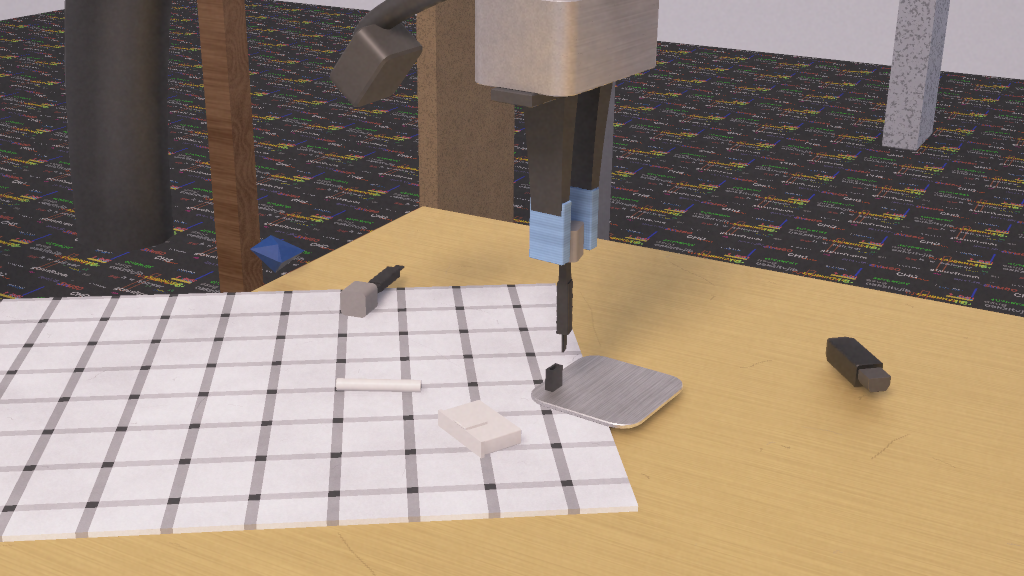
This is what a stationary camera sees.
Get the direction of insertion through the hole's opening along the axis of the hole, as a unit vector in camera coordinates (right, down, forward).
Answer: [-0.01, 0.93, 0.36]

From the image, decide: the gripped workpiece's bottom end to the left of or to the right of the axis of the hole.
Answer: Right

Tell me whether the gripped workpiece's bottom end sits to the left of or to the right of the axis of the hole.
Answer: Right

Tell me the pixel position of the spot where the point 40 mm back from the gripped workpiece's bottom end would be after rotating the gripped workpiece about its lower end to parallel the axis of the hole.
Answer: x=566, y=280

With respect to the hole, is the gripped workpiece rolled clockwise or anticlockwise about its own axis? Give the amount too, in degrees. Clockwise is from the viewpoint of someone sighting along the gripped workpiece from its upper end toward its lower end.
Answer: Hard to tell from this view: probably between 2° clockwise and 36° anticlockwise. I'd look again from closer, or from another side.

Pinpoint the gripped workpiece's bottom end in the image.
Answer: x=564, y=350

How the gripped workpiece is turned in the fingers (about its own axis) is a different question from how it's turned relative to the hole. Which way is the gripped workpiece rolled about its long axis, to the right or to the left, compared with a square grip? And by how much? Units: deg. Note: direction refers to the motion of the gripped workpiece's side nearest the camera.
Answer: Hard to tell from this view: probably between 5° left and 33° right. A closer look or another angle would help.

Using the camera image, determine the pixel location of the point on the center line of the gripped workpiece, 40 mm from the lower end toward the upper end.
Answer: x=564, y=280

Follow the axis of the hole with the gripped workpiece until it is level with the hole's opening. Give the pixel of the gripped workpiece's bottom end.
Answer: x=563, y=368

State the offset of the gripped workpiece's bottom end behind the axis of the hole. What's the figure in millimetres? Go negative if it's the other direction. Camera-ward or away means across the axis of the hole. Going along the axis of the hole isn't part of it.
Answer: -1.3

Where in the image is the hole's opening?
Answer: x=554, y=367

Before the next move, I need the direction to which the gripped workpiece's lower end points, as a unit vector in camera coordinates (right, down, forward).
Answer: [0.00, 0.94, 0.35]

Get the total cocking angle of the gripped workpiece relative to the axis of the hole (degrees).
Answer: 1°
